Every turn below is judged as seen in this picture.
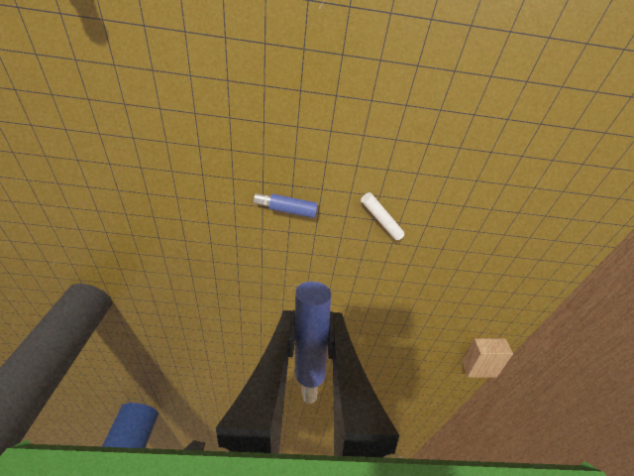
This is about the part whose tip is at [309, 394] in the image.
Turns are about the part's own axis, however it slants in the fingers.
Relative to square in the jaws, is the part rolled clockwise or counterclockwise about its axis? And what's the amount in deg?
Counterclockwise, 16°
